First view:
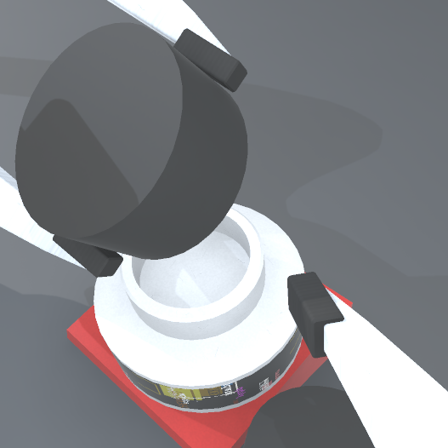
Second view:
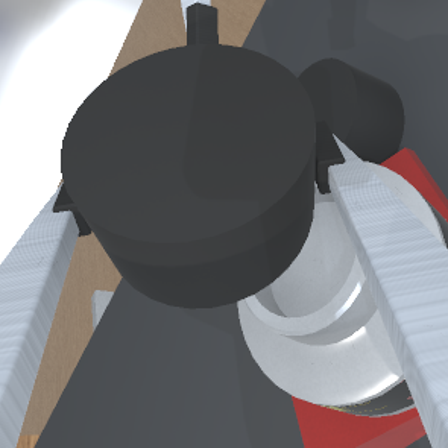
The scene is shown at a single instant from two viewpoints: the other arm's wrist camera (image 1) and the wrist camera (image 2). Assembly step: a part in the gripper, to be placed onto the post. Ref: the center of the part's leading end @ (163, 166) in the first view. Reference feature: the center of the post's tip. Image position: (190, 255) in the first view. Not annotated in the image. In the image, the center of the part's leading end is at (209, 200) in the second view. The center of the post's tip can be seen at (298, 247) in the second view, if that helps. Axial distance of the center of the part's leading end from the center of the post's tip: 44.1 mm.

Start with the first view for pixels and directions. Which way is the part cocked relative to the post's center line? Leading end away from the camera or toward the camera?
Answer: Away
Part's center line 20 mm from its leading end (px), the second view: (196, 155)
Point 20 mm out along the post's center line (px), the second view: (261, 224)
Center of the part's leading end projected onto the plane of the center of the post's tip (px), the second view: (299, 254)
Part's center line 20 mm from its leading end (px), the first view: (119, 143)
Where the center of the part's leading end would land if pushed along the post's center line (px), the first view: (186, 250)
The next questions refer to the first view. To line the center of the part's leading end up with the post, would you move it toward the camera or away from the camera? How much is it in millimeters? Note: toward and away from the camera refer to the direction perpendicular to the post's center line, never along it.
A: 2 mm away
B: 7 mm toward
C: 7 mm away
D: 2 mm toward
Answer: D
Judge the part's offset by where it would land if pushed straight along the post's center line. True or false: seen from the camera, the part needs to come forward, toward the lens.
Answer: True
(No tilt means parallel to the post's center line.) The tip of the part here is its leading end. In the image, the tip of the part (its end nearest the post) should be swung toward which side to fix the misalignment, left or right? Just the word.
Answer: left
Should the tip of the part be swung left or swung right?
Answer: It should be swung left.
